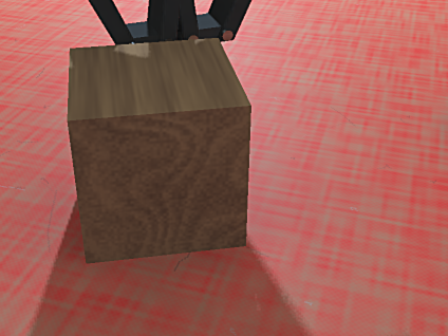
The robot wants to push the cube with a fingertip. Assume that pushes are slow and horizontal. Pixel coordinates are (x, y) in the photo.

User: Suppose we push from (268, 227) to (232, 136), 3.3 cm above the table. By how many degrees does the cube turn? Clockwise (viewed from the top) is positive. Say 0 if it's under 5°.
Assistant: -29
